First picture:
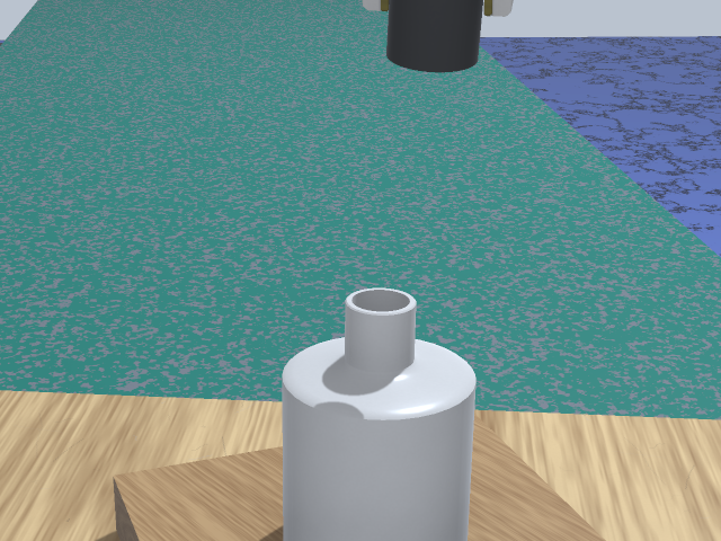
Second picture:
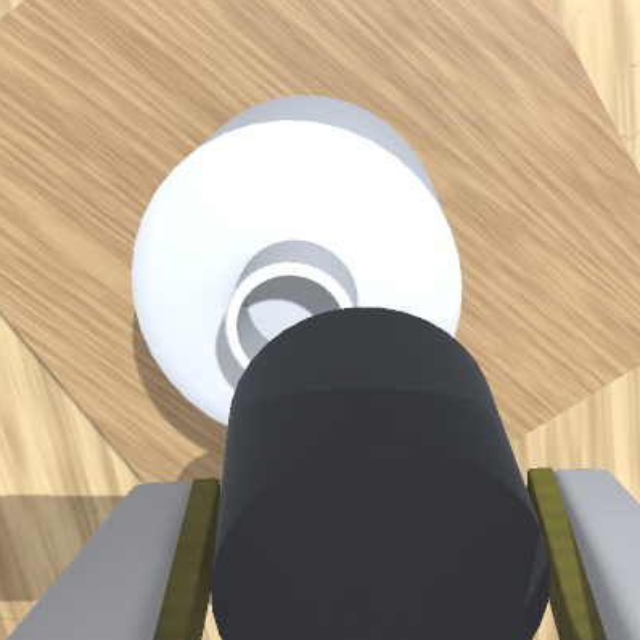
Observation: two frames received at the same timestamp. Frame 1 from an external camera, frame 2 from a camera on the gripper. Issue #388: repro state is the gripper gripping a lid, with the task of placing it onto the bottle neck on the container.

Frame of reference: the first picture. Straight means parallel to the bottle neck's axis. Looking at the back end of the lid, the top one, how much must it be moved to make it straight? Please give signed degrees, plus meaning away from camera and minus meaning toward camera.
+7°
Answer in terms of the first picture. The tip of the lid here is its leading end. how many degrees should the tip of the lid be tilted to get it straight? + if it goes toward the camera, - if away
+7°
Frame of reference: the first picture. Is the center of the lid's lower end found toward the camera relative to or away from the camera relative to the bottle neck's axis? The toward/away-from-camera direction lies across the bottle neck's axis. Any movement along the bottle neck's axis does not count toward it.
Away
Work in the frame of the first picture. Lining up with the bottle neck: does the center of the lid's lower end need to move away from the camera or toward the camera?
Toward
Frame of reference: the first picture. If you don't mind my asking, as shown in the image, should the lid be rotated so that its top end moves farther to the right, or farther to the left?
Its top end should move 2° farther to the left.
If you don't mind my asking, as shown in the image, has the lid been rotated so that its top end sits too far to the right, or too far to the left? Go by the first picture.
Its top end sits 2° too far to the right.
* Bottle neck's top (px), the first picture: (380, 300)
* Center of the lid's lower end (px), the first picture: (432, 57)
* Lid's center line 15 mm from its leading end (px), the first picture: (435, 5)
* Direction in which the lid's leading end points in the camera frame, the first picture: [-0.04, 0.88, 0.47]
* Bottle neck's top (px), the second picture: (291, 329)
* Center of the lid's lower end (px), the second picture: (363, 431)
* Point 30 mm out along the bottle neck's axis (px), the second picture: (278, 389)
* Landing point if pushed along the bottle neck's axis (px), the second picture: (362, 271)
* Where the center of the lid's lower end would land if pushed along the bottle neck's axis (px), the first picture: (423, 292)
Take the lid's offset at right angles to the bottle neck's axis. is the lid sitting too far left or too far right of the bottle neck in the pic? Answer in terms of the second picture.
too far right
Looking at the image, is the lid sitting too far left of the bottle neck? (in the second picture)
No
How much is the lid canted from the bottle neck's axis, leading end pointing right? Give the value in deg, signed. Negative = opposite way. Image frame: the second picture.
-3
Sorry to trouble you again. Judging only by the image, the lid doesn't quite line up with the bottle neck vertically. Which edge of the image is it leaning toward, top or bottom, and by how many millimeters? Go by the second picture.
Top, 9.0 mm
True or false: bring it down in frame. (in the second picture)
True
